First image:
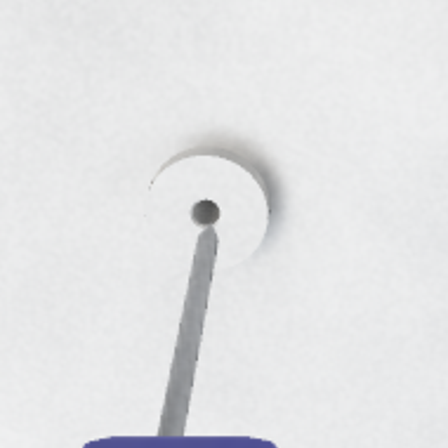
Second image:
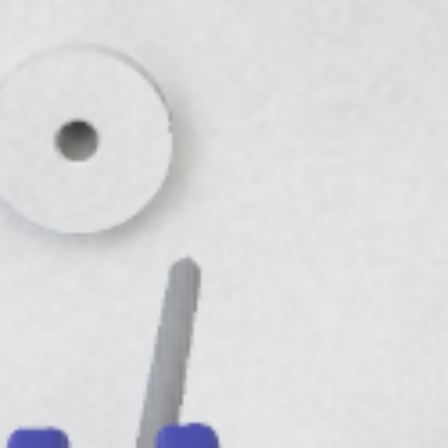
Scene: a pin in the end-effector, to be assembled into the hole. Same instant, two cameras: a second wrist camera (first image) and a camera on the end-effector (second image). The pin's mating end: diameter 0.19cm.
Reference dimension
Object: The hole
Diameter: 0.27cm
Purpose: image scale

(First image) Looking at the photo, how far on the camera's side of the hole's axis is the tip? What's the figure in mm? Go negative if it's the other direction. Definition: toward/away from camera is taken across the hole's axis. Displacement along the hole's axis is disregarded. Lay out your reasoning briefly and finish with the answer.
The first image: tip at (211, 224), hole at (206, 213)
The second image: tip at (187, 258), hole at (78, 142)
Let g be the gap along the axis, d the offset away from the first image's camera, and s the offset to the right in the first image
s ≈ 0.6 mm
In the first image it looks 0.8 mm out along the axis: 0.4 g + 0.92 d = 0.8
In the second image it looks 6.5 mm across the axis (right is positive): -0.99 d - 0.17 s = 6.5
Solving: g = 17.3 mm, d = -6.7 mm
Final answer: 6.7
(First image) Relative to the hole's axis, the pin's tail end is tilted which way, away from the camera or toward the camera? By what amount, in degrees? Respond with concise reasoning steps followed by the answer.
Tip at (211, 224)
20 mm back along its center line: (186, 352)
If it were straight, that would be at (186, 330)
The difference has a component of 22.4 px away from the camera
At about 11.9 px/mm, that's 22.4 / 11.9 = 1.9 mm
Its tail end leans asin(1.9 / 20) = 5° that way, so its tip points toward the camera
Final answer: Away, 5°
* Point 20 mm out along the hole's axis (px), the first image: (184, 305)
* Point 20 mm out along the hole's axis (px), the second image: (76, 244)
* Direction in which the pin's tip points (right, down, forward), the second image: [0.08, -0.12, 0.99]
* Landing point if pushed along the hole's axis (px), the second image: (177, 170)
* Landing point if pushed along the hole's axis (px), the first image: (227, 153)
